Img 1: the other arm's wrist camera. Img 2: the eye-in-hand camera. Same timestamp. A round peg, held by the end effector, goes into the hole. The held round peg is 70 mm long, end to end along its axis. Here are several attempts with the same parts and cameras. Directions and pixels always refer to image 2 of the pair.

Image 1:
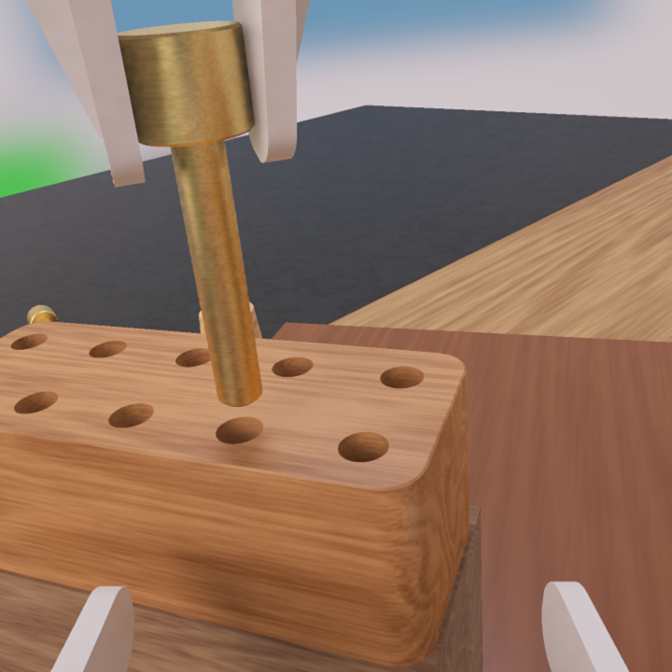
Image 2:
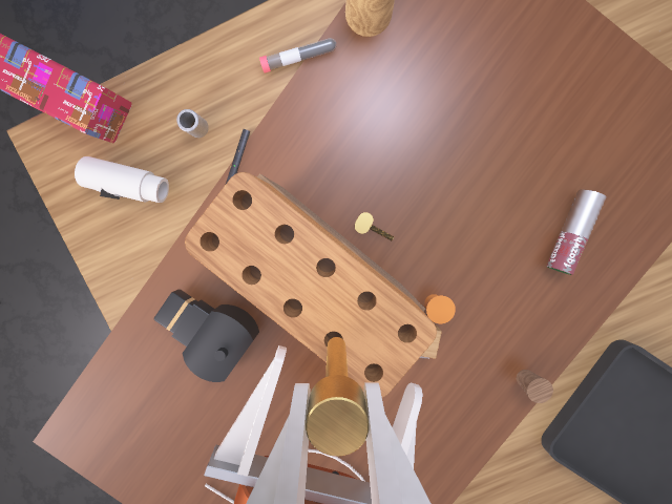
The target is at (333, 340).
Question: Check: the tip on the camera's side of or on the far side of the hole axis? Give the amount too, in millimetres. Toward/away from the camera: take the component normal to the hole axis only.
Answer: 0 mm
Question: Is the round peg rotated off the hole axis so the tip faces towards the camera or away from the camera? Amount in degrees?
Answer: 2° towards
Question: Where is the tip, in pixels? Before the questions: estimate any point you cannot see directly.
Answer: (336, 345)
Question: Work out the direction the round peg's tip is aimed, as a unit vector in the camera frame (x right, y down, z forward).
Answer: [0.00, -0.13, 0.99]
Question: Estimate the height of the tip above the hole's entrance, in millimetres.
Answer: 8

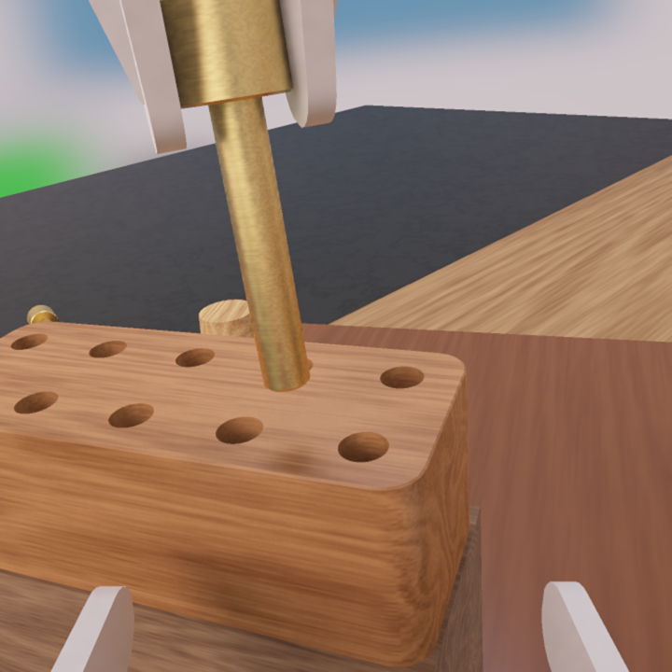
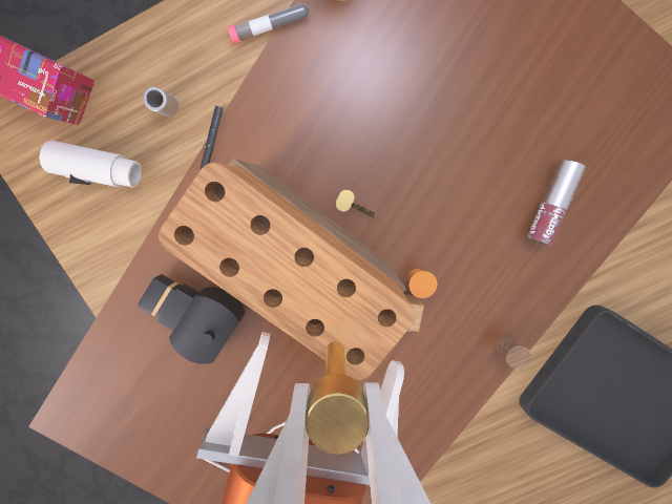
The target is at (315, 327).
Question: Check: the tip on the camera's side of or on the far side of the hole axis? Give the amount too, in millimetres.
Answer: 7 mm to the far side
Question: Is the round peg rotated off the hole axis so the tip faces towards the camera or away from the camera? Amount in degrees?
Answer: 6° away
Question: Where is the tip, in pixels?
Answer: (335, 349)
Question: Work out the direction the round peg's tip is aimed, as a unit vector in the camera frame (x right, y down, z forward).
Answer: [-0.01, -0.08, 1.00]
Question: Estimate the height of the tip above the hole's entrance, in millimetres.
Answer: 12
